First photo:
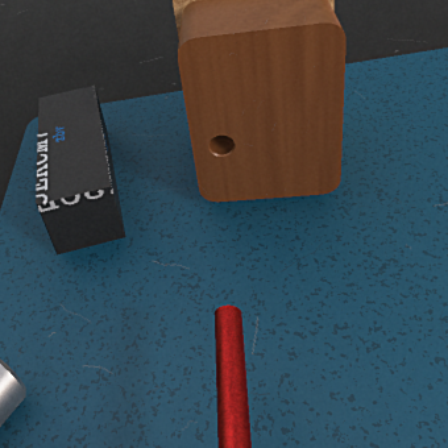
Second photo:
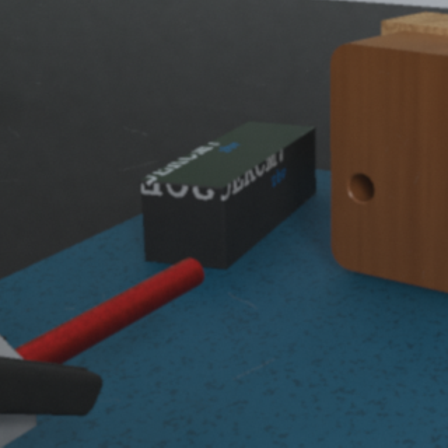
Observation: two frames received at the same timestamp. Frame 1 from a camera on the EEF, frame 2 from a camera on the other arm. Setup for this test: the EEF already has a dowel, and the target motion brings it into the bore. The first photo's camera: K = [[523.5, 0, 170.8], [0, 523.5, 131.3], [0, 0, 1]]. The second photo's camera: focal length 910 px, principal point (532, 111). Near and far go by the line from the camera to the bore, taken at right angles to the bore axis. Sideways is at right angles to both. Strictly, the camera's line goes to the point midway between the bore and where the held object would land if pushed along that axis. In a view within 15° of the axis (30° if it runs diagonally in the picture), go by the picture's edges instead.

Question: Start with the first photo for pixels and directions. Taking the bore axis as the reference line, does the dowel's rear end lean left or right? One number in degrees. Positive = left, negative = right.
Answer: -1
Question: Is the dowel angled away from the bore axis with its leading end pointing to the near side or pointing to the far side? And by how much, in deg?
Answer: near side, 2°
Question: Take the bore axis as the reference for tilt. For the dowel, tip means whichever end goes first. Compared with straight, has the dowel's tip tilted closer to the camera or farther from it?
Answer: Closer to the camera.
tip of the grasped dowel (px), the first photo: (228, 313)
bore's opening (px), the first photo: (221, 146)
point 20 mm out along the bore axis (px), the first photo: (222, 183)
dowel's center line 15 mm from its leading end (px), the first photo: (231, 373)
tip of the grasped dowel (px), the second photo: (192, 272)
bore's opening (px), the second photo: (360, 188)
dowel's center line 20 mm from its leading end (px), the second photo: (121, 311)
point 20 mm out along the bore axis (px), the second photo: (319, 208)
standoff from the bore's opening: 67.7 mm
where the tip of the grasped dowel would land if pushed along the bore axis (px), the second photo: (361, 188)
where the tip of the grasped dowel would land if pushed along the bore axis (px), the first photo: (222, 145)
